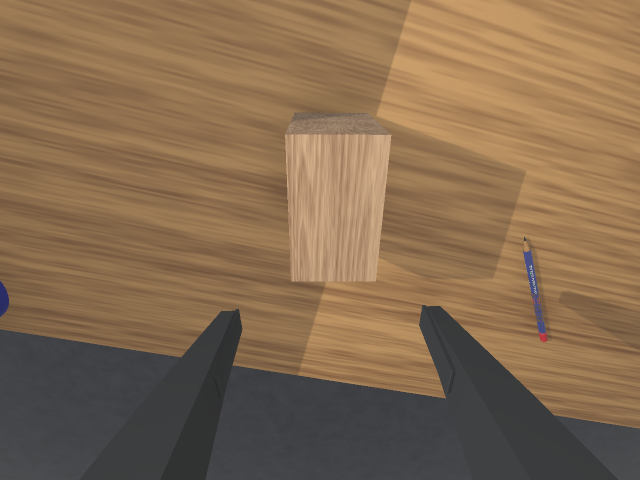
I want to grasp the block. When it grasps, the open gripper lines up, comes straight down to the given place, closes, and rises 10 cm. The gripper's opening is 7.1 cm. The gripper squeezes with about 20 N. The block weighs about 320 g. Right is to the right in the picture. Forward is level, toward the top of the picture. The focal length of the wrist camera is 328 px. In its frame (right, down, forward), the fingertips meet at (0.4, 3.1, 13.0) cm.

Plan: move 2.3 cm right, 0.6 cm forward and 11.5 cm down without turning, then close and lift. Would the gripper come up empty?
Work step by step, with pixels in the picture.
Open fingertips: (305, 199) and (408, 197)
Their height above the table: 6.6 cm
Way in: a finger hits the block at (302, 207).
Answer: Yes.

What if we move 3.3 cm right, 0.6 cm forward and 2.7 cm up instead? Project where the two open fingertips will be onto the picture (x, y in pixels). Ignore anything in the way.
(327, 360) and (552, 355)

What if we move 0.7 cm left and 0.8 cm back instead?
(224, 334) and (399, 330)

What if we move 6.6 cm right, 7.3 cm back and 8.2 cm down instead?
(366, 318) and (464, 316)

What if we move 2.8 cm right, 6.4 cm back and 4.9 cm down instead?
(314, 344) and (428, 341)
